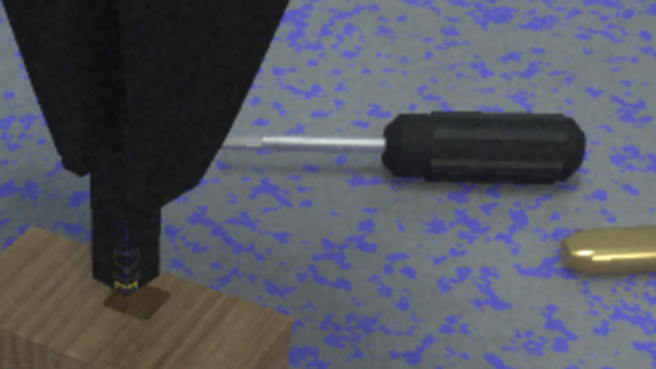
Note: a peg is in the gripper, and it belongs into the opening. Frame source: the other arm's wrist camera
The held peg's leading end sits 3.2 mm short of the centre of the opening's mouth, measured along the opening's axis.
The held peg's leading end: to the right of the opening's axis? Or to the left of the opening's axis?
Left

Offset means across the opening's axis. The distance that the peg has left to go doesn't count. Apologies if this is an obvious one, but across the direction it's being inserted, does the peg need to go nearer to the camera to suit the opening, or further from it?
nearer

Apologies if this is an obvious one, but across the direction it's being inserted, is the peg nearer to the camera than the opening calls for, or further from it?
further

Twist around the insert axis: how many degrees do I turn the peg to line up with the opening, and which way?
13°, counterclockwise

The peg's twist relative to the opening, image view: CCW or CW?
CW

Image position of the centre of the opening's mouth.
(137, 299)

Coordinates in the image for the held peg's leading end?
(125, 276)

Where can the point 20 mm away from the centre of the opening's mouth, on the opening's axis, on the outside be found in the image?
(139, 209)

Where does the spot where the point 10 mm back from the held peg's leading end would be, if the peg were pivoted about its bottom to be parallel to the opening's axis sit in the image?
(126, 232)

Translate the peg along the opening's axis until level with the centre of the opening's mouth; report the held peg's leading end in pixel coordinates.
(125, 289)
